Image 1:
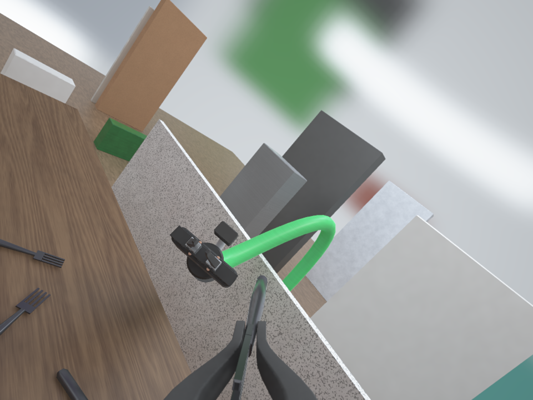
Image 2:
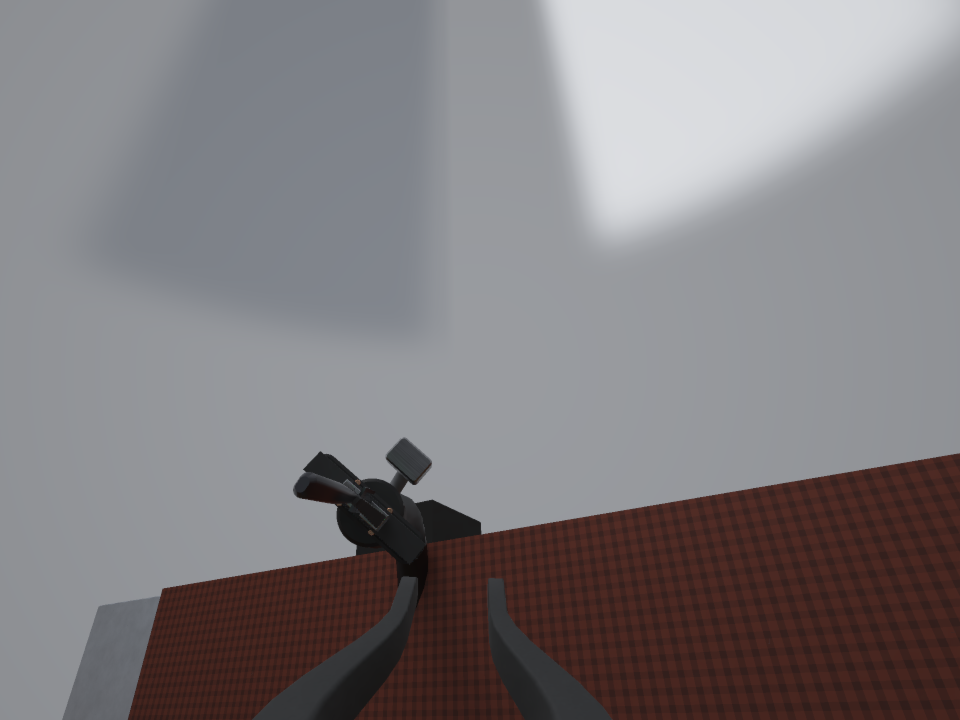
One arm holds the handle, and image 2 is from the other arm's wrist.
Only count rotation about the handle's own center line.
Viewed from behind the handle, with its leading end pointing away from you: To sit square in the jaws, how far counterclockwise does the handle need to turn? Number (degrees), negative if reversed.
8
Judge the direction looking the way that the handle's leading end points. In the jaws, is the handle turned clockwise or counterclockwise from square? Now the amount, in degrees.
clockwise, 8°
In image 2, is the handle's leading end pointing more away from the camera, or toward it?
toward
